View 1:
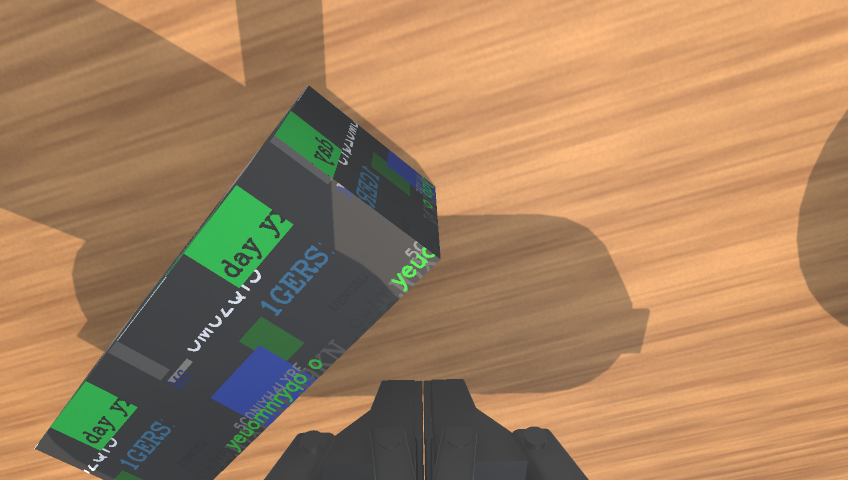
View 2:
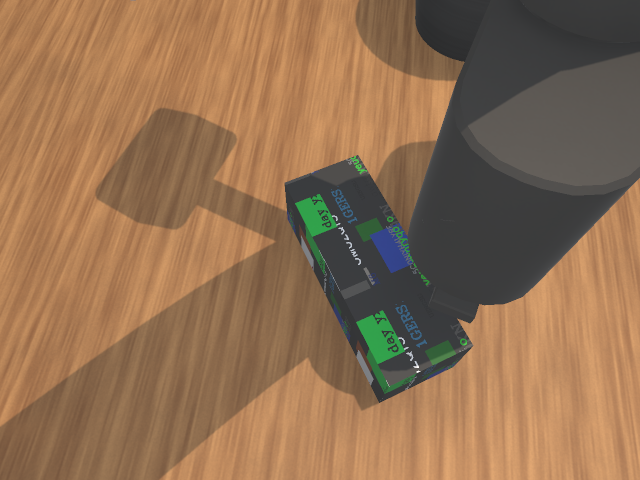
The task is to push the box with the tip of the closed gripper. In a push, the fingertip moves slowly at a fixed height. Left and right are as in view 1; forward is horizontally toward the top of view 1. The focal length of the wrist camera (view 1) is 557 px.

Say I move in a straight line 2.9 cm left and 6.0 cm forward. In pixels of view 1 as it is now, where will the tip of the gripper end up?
(265, 185)

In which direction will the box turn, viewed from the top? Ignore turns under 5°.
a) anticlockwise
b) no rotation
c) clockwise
a

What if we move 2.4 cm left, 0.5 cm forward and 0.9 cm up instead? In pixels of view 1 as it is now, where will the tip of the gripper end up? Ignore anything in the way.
(313, 432)
